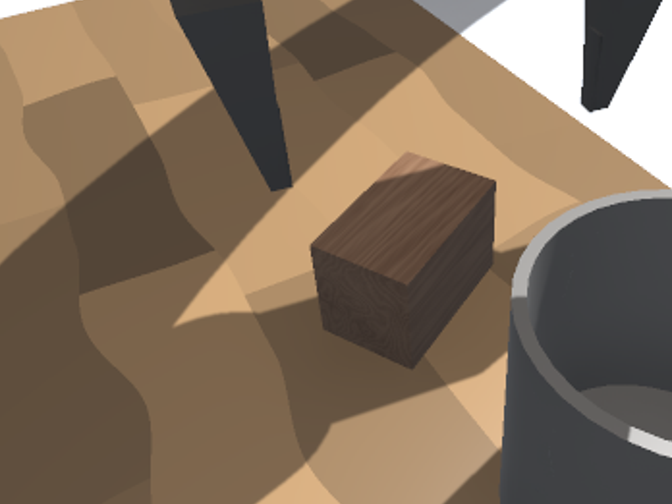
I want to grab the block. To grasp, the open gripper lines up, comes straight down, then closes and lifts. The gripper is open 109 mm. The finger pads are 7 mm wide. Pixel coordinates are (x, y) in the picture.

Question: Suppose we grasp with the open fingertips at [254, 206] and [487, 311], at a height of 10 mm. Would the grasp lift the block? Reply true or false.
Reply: true
